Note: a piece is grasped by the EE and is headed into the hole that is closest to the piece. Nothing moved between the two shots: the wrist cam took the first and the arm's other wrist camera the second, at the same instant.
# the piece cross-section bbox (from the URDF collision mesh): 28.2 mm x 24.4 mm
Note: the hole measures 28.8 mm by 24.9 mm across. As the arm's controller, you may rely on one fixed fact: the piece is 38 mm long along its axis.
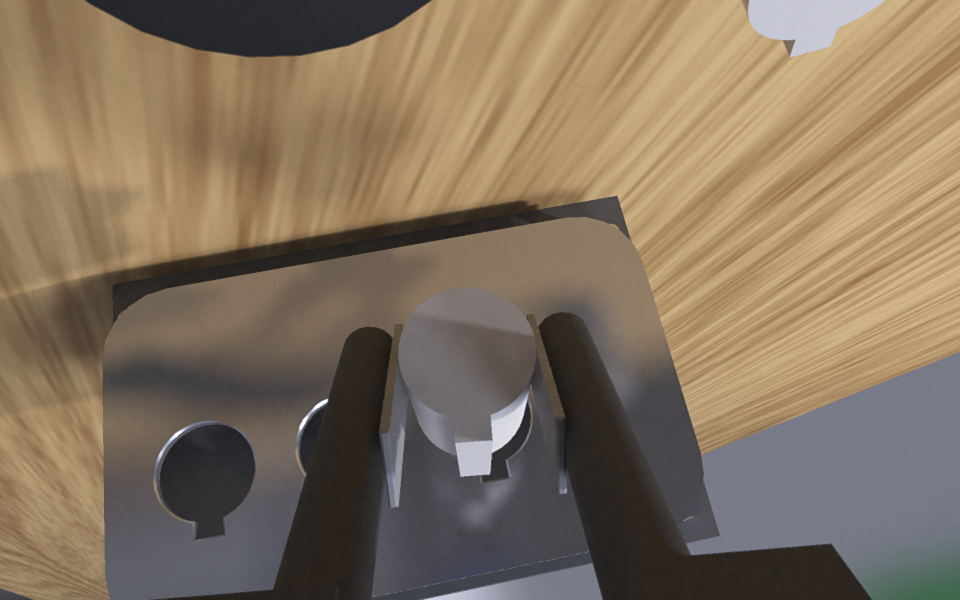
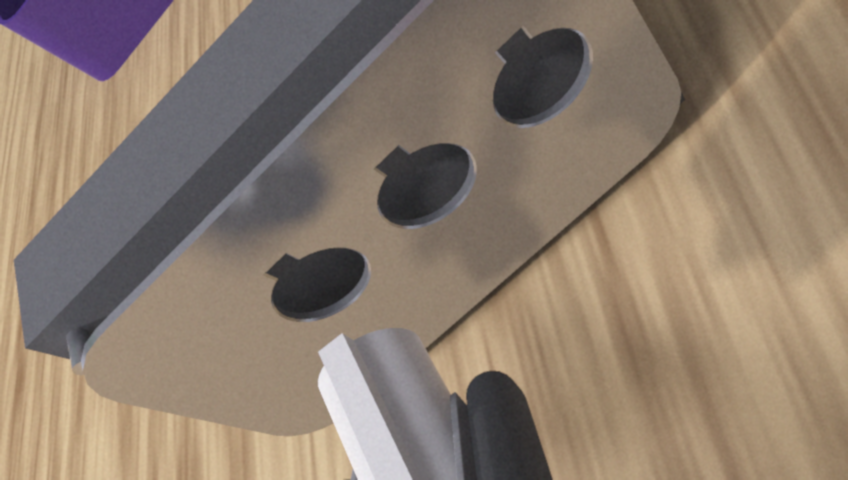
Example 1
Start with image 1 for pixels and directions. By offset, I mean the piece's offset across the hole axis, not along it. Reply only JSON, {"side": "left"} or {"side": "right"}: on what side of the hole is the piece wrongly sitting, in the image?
{"side": "left"}

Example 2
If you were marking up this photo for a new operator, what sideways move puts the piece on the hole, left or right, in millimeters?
Right, 3.1 mm

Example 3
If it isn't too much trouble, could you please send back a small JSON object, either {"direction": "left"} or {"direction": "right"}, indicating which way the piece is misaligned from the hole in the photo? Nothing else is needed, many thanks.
{"direction": "left"}

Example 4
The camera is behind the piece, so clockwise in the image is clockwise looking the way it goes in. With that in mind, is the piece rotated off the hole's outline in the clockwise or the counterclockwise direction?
It's rotated off in the clockwise direction.

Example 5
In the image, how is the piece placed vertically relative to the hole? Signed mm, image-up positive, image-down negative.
-3.4 mm

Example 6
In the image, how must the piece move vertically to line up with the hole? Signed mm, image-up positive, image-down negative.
+3.4 mm

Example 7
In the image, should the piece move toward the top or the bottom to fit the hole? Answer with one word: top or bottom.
top
